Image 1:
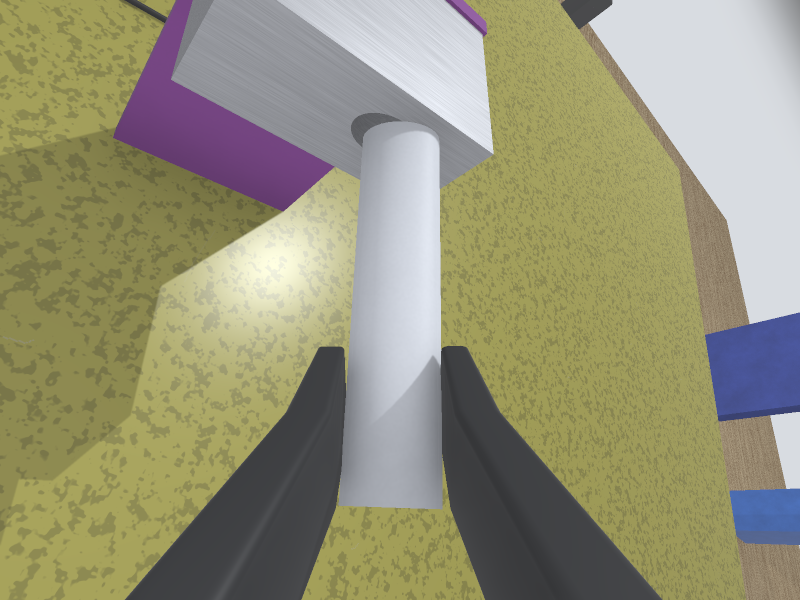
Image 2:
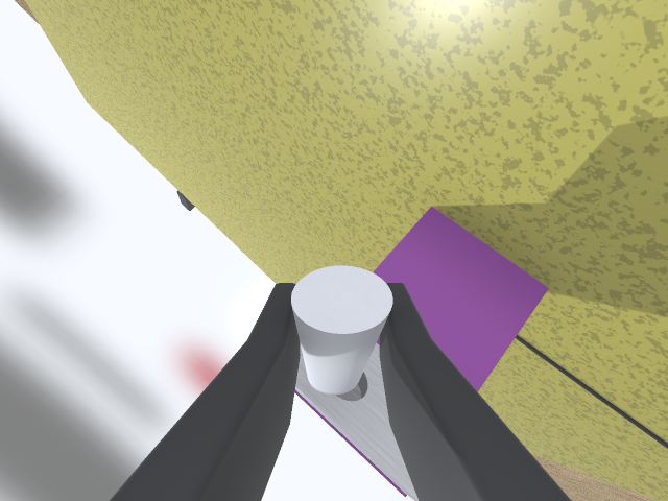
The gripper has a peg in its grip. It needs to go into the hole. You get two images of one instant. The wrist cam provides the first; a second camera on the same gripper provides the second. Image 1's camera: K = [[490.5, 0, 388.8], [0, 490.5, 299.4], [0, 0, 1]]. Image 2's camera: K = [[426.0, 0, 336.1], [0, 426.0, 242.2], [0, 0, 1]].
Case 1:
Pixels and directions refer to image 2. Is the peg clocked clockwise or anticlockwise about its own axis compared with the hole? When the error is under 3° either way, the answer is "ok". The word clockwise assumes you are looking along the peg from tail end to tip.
Anticlockwise
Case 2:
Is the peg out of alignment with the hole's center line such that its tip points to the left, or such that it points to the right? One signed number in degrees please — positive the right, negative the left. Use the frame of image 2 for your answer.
-1
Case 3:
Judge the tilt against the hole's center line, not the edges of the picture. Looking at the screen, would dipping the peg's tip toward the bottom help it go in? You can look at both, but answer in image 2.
No
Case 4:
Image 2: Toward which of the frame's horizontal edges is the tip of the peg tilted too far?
Toward the bottom edge
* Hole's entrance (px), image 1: [386, 137]
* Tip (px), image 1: [401, 140]
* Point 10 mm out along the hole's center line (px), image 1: [385, 169]
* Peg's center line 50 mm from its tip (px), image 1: [395, 324]
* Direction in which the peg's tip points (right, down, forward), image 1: [0.03, -0.92, 0.39]
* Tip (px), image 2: [333, 375]
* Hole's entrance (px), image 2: [344, 377]
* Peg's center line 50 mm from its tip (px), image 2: [337, 343]
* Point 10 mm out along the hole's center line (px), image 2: [344, 373]
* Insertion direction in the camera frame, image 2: [-0.01, 0.42, 0.91]
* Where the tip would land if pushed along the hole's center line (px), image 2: [333, 375]
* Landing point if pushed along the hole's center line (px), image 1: [401, 139]
